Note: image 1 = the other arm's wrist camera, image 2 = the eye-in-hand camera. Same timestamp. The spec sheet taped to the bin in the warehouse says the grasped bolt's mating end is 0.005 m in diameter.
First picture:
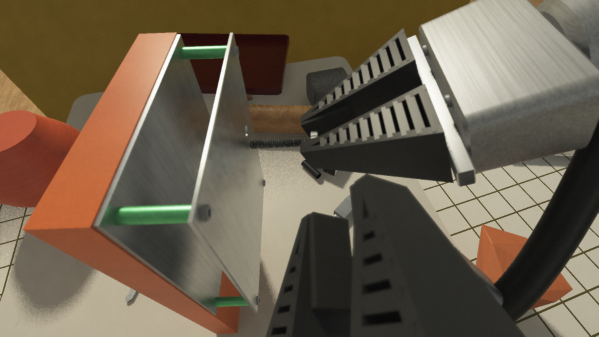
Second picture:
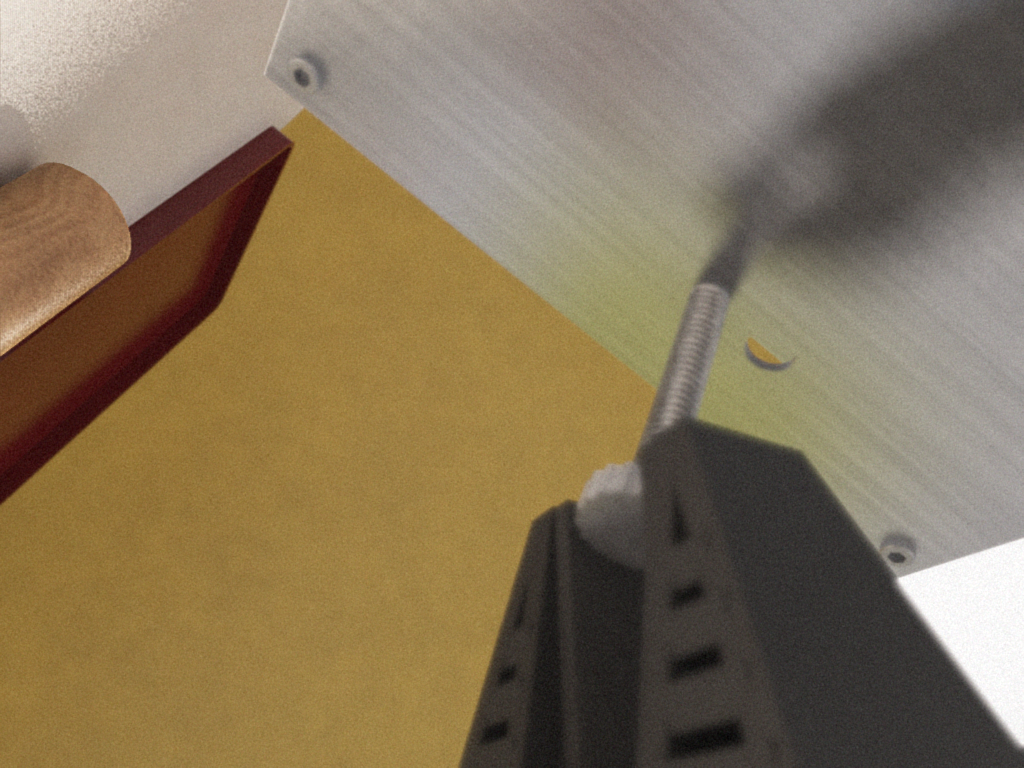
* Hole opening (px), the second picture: (770,351)
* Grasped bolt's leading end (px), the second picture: (709,298)
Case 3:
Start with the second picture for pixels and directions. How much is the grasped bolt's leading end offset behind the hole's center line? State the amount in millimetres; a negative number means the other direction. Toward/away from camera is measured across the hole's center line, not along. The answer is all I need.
-5.1
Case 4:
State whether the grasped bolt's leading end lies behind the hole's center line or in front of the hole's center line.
In front
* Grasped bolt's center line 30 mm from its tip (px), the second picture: (652,483)
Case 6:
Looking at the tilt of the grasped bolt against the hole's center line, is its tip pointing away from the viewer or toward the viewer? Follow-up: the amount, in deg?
Away, 1 deg
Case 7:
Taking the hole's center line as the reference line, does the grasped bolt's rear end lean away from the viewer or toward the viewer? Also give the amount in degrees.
Toward, 1 deg
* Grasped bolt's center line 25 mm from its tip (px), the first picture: (296,142)
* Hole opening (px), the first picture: (246,130)
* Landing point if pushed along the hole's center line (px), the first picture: (249,144)
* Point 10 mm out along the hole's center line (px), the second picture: (752,406)
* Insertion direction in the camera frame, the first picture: [-1.00, 0.04, 0.00]
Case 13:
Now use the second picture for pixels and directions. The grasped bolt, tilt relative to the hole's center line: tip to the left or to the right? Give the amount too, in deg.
Left, 4 deg
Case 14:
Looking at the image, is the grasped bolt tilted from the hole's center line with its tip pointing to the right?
No
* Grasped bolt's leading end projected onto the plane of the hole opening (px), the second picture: (710,297)
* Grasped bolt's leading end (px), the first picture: (250,144)
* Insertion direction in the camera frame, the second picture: [0.41, -0.66, 0.63]
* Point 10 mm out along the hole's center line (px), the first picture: (266,129)
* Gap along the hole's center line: 0.3 mm
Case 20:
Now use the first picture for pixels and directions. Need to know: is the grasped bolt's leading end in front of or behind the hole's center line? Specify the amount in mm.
Behind, 7.2 mm
